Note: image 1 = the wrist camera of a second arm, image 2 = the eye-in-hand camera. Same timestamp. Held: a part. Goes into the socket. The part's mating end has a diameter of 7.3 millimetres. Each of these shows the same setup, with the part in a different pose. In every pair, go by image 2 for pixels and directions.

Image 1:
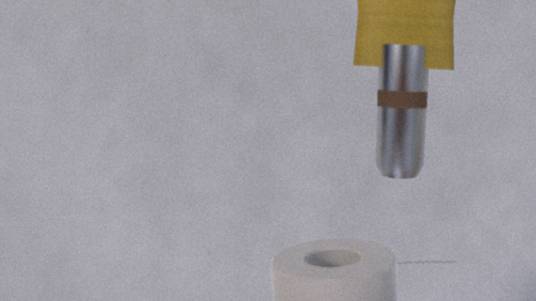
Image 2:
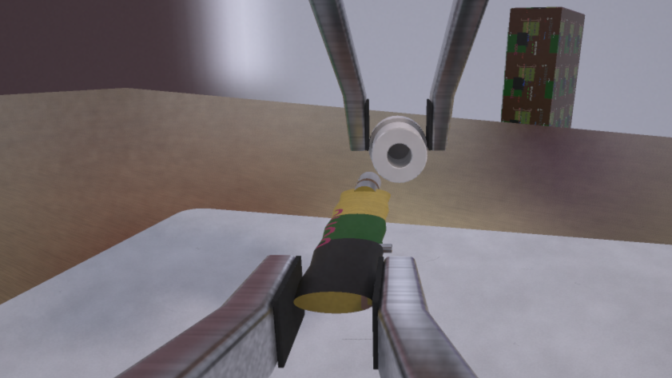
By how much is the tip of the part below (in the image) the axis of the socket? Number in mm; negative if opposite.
6.2

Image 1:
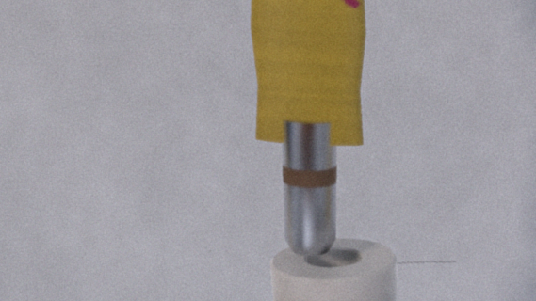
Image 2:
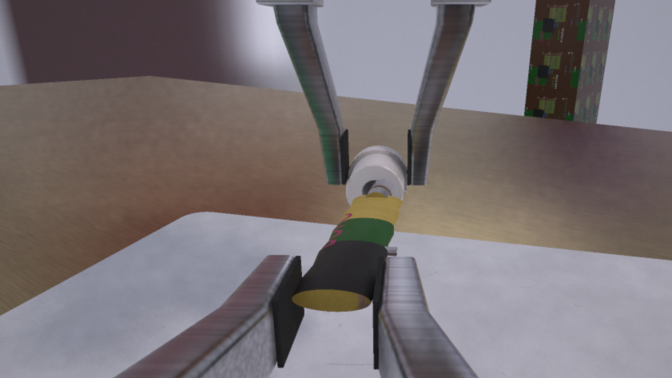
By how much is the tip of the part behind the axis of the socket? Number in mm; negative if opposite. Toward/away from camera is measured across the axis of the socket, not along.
-2.5

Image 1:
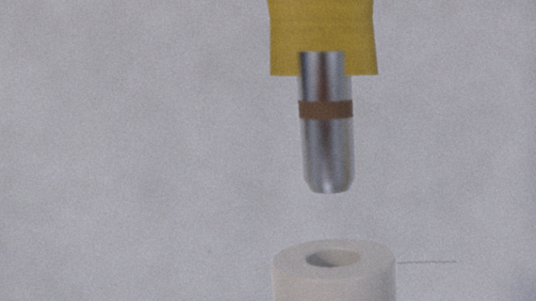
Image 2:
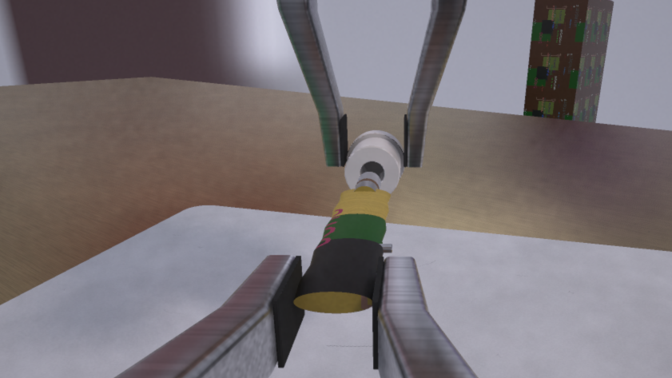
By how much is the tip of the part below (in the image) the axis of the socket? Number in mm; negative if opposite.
0.0
